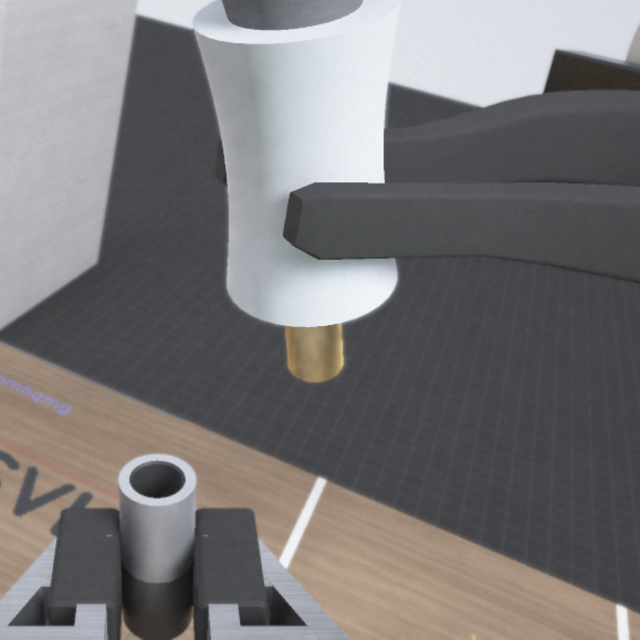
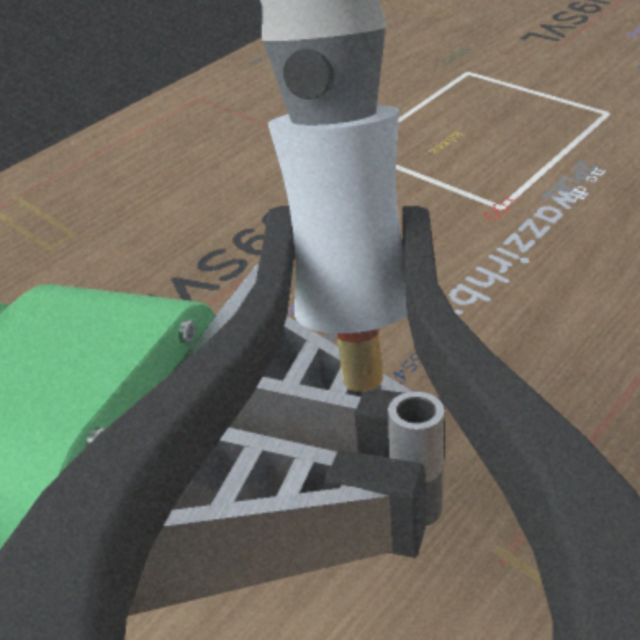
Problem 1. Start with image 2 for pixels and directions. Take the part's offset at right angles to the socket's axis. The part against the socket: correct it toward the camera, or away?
away
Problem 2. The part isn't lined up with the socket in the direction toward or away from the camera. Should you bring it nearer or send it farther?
Farther
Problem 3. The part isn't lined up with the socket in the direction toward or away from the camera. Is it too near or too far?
Too near
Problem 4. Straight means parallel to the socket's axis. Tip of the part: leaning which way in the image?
Right
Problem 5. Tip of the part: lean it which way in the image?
Left
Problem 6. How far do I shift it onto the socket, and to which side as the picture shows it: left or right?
8.2 mm to the right
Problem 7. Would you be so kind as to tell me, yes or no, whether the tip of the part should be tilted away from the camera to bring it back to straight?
Yes
